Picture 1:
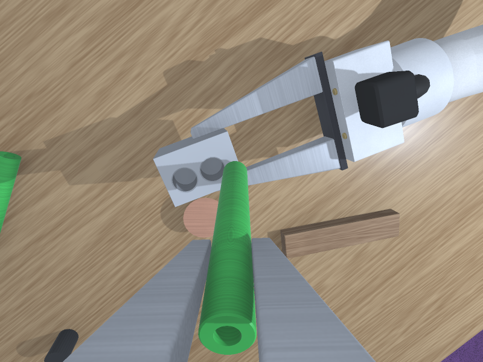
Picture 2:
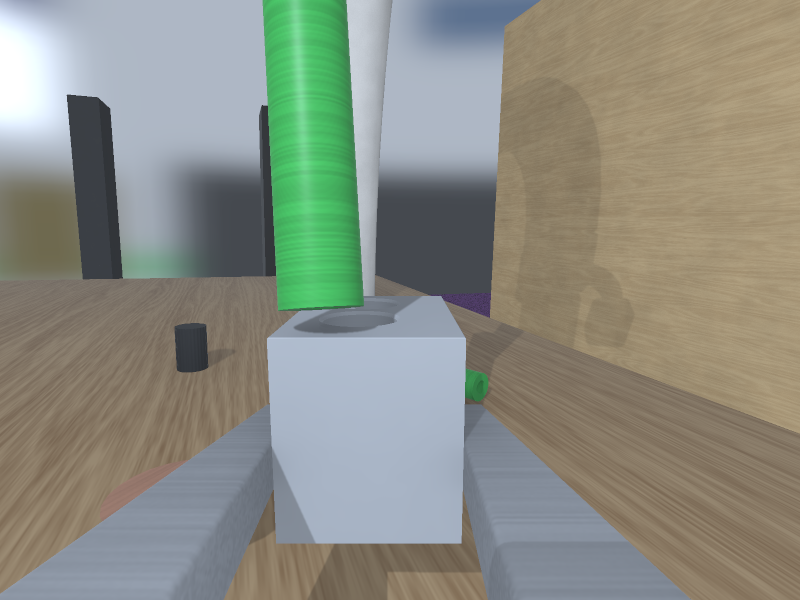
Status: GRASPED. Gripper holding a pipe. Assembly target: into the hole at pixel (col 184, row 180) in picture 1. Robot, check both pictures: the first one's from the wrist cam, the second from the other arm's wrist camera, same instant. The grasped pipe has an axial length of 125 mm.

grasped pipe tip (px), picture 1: (235, 172)
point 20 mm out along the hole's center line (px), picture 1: (184, 189)
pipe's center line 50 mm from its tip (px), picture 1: (233, 207)
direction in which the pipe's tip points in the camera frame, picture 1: [0.00, -0.40, 0.92]
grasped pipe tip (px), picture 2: (321, 308)
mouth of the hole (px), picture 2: (366, 303)
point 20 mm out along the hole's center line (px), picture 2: (365, 227)
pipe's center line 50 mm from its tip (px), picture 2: (308, 57)
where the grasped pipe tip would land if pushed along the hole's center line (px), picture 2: (322, 332)
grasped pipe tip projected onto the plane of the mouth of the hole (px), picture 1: (234, 170)

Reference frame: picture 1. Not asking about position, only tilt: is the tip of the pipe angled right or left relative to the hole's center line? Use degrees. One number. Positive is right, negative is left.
+11.0

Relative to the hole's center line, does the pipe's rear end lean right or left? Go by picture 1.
left

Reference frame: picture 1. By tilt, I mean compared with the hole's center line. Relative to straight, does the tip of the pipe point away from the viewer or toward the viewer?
toward

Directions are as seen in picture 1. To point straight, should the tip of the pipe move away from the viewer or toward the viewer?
away

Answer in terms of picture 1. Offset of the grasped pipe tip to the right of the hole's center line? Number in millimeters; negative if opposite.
+34.7

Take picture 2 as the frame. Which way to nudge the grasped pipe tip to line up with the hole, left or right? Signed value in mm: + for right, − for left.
+10.0

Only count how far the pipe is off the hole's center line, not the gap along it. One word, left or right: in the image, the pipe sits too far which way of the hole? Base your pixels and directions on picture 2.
left
